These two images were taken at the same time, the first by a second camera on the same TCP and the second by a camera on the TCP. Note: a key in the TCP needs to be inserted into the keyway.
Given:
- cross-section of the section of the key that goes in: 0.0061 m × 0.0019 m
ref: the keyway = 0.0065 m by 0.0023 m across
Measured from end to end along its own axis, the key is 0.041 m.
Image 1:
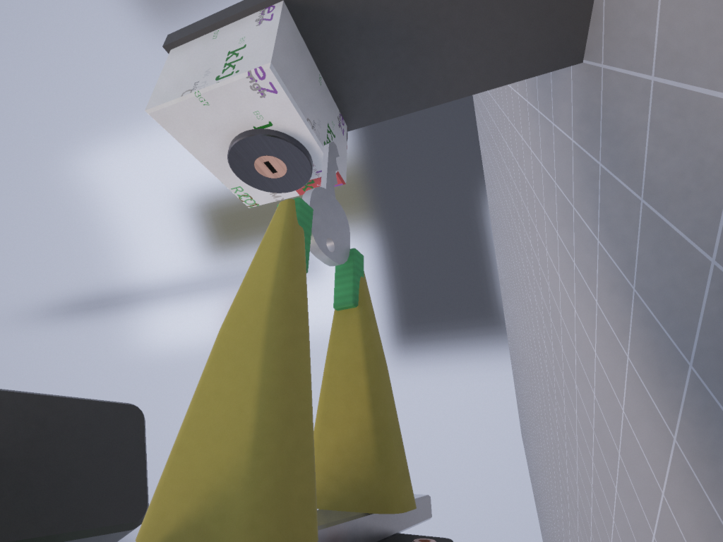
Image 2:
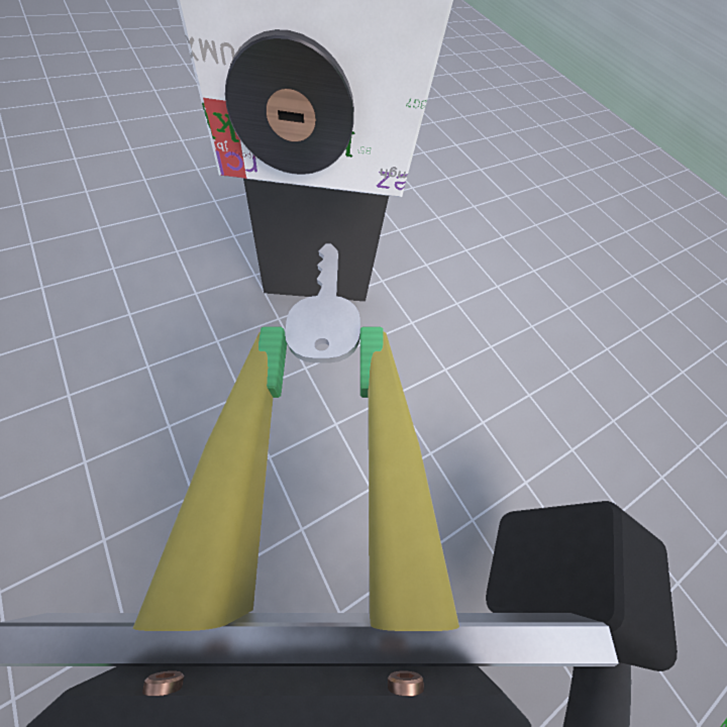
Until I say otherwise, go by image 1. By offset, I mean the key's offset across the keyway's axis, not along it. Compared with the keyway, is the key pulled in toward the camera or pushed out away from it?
Pulled in
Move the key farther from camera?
Yes
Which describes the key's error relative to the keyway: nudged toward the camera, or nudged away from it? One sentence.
It's nudged toward the camera.
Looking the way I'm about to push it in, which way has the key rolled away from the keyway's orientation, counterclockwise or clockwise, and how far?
Counterclockwise, 8°.
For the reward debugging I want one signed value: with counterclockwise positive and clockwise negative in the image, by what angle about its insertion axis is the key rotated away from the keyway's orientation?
8°
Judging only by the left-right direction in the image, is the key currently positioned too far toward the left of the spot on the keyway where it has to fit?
No
